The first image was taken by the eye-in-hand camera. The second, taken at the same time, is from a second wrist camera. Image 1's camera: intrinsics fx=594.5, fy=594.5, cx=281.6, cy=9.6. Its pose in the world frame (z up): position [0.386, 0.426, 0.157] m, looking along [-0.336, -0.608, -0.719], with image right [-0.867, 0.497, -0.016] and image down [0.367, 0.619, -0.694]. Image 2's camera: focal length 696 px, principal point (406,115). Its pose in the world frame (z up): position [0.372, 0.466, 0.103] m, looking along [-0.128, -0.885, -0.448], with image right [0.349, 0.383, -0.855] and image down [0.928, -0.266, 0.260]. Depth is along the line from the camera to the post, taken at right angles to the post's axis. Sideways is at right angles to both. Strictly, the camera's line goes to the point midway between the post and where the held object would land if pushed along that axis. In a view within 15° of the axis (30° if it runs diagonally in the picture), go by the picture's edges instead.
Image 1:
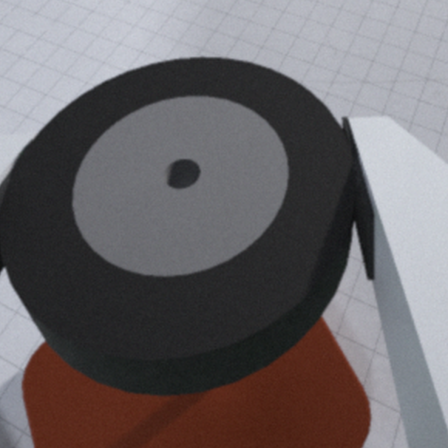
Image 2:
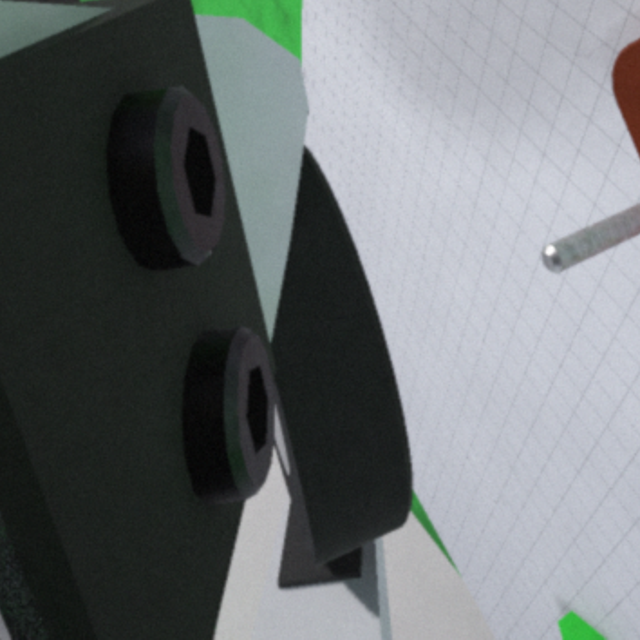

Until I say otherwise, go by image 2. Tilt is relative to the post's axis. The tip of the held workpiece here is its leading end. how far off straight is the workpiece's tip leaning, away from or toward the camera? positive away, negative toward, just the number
-7°

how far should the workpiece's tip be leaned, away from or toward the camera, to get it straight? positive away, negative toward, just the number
+7°

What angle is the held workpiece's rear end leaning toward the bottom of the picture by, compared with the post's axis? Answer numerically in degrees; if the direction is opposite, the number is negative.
-4

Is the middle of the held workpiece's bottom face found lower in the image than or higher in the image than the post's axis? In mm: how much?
Higher, 4.0 mm

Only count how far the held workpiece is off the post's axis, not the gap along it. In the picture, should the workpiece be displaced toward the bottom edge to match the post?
Yes

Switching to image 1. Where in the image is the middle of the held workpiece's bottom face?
(191,218)

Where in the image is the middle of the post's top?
(190,305)

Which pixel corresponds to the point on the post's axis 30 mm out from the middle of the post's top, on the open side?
(160,227)

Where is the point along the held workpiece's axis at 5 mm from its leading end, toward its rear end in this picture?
(186,195)

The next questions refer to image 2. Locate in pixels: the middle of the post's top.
(547,261)

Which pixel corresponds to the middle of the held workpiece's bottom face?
(338,317)

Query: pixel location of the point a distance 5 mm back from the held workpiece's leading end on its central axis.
(295,332)

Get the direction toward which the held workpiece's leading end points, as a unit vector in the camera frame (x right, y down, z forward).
[0.92, -0.23, 0.32]

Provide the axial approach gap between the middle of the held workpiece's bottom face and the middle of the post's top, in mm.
28.4 mm

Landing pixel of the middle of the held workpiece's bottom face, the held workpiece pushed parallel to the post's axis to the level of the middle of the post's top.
(535,231)

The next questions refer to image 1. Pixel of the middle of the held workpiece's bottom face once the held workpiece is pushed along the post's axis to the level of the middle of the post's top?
(212,293)
